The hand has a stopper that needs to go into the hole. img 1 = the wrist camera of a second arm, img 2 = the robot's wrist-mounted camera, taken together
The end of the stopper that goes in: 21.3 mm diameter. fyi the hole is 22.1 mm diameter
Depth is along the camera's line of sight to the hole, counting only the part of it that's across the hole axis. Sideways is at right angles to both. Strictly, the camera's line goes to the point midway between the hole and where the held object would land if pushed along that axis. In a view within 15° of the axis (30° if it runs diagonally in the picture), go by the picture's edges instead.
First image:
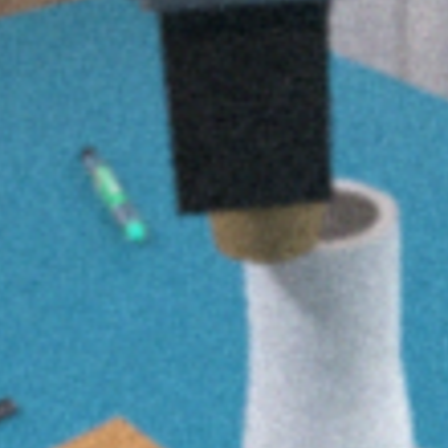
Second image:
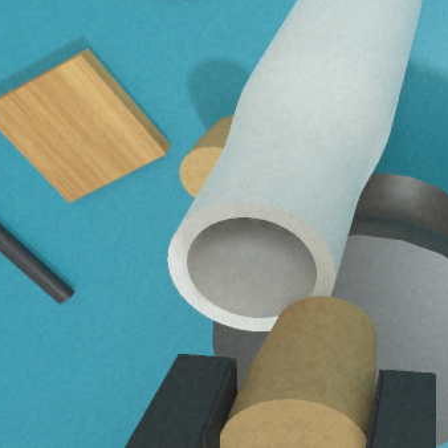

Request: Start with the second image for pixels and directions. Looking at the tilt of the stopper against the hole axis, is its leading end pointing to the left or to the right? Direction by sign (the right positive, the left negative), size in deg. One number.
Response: 0
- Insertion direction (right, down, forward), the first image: [0.05, 0.90, 0.44]
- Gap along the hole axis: 3.1 mm
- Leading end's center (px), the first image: [267, 238]
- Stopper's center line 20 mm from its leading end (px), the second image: [301, 427]
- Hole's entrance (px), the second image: [252, 269]

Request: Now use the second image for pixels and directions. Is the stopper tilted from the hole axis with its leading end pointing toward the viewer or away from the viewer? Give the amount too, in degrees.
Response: 0°

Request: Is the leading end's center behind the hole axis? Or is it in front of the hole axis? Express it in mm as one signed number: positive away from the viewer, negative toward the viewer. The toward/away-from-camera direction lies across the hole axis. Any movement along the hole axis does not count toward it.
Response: 7.2

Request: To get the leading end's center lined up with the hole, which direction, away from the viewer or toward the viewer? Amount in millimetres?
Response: Toward, 7.2 mm
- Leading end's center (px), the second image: [325, 334]
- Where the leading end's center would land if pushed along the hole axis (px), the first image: [268, 254]
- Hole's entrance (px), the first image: [319, 213]
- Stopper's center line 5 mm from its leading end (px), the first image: [265, 211]
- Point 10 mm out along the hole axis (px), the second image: [235, 309]
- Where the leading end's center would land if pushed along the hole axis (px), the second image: [328, 322]

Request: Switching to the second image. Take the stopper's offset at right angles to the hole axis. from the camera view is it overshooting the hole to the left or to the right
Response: to the right

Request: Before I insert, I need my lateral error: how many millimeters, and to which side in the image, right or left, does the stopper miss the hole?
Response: 15.5 mm, right
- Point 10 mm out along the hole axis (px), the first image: [317, 163]
